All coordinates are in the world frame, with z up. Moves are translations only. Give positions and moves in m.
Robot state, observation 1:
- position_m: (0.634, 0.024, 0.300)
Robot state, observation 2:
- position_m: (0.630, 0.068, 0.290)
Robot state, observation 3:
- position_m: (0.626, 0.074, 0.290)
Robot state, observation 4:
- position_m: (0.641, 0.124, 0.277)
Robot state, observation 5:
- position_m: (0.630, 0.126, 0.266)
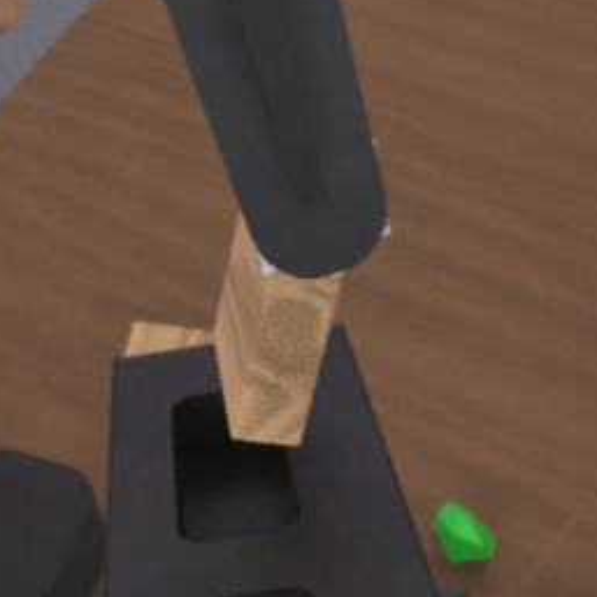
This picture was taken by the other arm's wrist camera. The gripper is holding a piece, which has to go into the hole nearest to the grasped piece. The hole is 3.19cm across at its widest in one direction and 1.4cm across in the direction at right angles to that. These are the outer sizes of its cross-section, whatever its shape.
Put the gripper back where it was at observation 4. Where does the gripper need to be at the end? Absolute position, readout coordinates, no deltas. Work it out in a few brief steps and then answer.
Now at (0.630, 0.126, 0.266)
Move by (0.011, -0.002, 0.011)
x: 0.630 + 0.011 = 0.641
y: 0.126 - 0.002 = 0.124
z: 0.266 + 0.011 = 0.277
So: (0.641, 0.124, 0.277)
